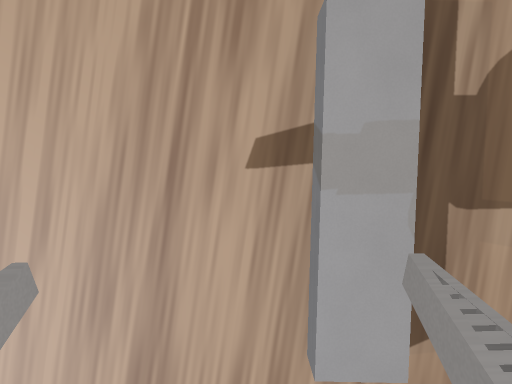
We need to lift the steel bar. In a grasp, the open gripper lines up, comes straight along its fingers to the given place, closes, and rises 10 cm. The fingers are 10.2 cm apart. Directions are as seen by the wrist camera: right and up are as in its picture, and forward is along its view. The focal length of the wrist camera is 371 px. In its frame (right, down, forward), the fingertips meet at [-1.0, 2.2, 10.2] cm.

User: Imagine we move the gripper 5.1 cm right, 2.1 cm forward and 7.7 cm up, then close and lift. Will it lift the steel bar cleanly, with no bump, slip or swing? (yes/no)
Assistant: no
